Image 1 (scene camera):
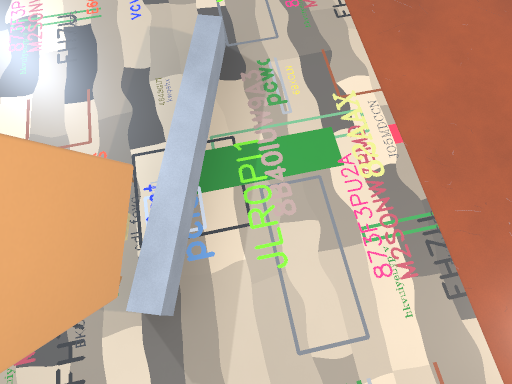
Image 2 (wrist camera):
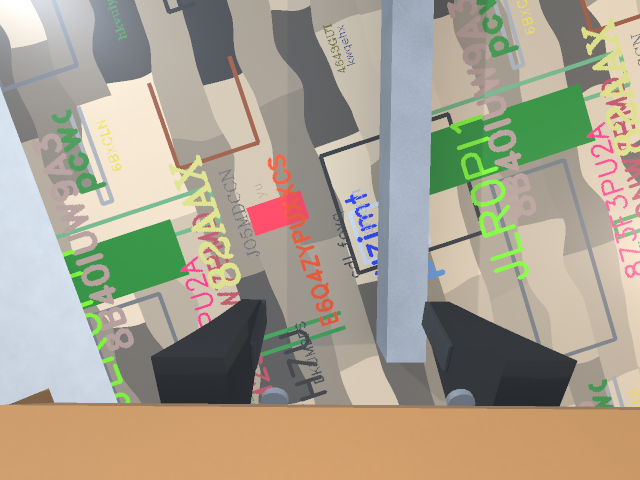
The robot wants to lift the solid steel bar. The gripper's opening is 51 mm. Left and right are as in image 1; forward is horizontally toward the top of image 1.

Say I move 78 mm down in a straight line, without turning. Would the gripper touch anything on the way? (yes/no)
yes
